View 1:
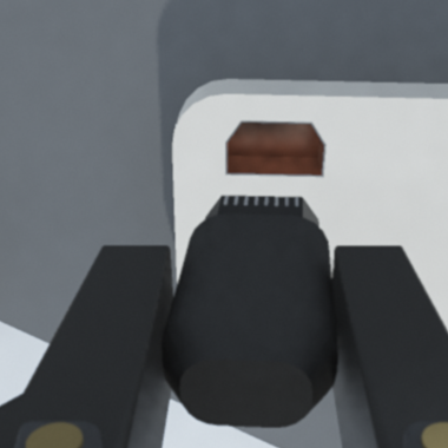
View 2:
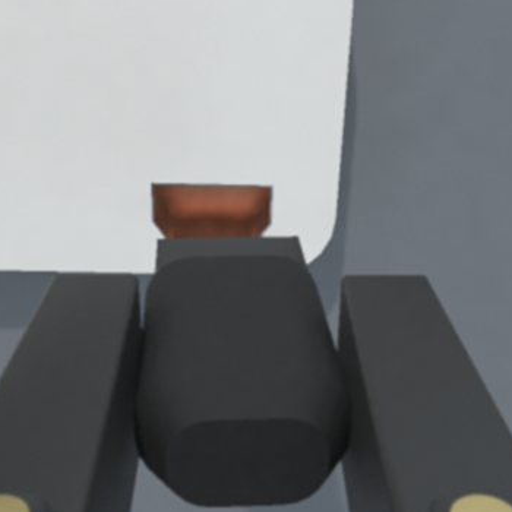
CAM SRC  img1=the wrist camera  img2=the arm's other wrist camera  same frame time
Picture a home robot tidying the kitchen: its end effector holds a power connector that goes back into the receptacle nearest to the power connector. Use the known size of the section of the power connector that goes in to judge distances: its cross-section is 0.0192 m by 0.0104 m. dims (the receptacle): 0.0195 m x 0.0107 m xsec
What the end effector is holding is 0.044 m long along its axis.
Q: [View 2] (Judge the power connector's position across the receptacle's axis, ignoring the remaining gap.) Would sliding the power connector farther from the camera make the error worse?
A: No
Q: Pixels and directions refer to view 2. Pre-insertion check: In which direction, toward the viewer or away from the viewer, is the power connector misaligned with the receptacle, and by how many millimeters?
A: Toward the viewer, 3.6 mm
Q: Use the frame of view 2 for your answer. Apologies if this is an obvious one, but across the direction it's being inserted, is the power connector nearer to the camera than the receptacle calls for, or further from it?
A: nearer
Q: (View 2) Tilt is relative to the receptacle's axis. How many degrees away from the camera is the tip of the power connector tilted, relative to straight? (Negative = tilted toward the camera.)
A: 2°
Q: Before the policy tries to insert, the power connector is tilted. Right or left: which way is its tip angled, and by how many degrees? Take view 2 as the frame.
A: Left, 3 degrees
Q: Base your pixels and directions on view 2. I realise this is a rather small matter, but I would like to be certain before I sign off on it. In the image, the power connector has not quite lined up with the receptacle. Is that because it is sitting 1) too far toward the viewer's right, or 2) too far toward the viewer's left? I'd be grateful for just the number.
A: 1
